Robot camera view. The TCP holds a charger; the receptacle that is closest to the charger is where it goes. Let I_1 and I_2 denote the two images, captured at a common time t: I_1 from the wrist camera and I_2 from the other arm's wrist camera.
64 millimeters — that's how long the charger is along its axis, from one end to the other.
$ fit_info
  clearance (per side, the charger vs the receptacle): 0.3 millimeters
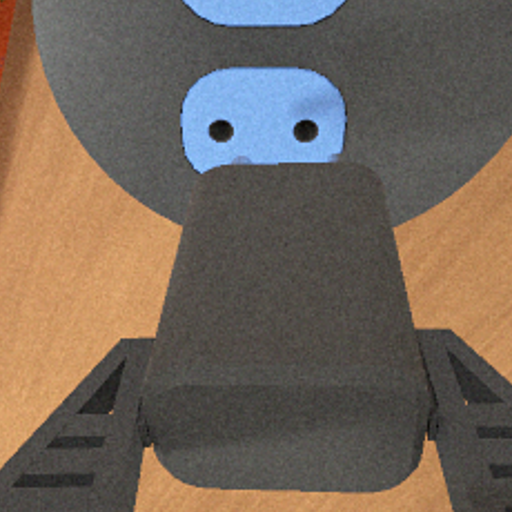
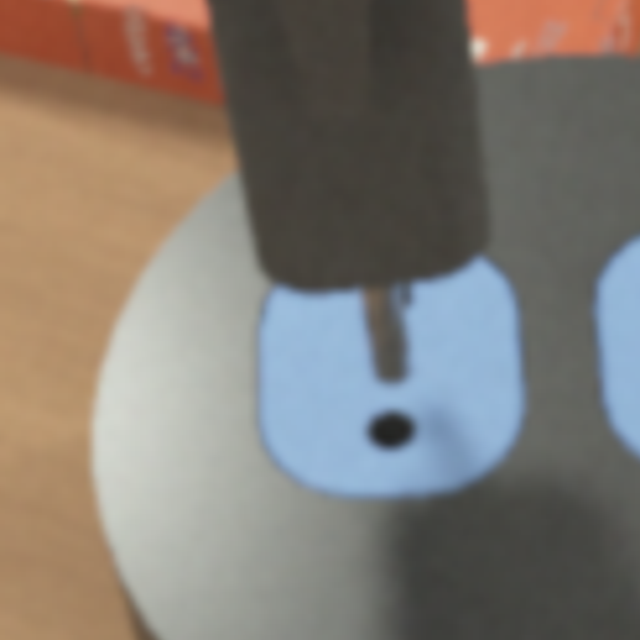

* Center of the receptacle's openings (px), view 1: [263, 131]
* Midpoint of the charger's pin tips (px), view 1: [288, 162]
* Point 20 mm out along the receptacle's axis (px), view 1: [263, 176]
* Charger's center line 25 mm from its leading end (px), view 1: [287, 238]
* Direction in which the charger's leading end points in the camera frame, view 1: [0.07, -0.56, 0.82]
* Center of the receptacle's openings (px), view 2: [389, 362]
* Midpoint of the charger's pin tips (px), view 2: [386, 306]
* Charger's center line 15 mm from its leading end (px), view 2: [371, 204]
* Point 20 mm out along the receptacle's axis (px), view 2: [376, 242]
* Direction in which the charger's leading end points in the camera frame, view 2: [0.10, 0.64, 0.76]
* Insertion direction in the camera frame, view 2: [0.07, 0.61, 0.79]
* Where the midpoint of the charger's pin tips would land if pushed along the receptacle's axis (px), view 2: [396, 398]
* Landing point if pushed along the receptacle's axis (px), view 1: [286, 128]
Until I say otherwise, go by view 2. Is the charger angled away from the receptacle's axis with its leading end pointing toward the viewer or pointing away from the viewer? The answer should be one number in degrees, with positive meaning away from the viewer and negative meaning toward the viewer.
-3
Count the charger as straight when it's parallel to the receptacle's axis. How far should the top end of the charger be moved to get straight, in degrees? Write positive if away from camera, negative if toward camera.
-3°
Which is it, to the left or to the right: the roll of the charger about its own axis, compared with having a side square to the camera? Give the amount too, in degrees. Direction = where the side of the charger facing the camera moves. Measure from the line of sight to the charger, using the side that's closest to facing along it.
2 degrees left
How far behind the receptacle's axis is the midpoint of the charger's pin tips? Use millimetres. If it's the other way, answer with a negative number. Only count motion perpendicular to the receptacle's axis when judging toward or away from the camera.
-5
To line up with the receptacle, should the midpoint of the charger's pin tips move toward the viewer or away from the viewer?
Away
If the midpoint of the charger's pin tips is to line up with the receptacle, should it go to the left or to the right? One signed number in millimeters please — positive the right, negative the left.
0
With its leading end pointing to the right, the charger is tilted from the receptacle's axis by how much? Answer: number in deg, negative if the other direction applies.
+2
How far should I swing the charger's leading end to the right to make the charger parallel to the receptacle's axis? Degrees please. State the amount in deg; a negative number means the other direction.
-2
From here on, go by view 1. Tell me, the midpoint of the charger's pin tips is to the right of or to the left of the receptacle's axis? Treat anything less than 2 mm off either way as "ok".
Right
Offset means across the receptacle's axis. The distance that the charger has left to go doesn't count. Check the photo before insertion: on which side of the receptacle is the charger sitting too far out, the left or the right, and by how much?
The right, 5 mm
